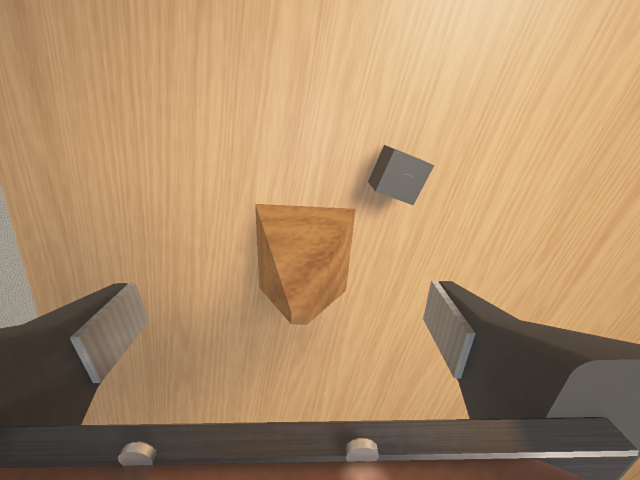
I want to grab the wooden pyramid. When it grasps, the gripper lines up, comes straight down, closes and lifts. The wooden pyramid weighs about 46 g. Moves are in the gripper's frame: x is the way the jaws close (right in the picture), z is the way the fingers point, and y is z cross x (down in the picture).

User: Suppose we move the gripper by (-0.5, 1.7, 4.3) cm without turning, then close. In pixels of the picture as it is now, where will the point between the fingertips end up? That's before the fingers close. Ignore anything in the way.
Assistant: (285, 274)

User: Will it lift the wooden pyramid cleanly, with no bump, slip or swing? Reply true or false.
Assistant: true

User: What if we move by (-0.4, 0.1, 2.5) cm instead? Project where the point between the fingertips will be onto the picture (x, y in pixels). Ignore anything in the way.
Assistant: (283, 266)

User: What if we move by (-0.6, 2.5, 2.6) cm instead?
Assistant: (280, 309)

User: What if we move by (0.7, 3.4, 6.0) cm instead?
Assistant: (310, 284)

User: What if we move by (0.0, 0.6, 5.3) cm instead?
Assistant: (296, 246)

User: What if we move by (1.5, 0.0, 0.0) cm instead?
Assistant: (329, 300)

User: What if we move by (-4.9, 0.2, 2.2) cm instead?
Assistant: (173, 272)

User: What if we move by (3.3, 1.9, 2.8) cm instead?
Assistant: (365, 295)

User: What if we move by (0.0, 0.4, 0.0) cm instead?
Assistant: (286, 310)
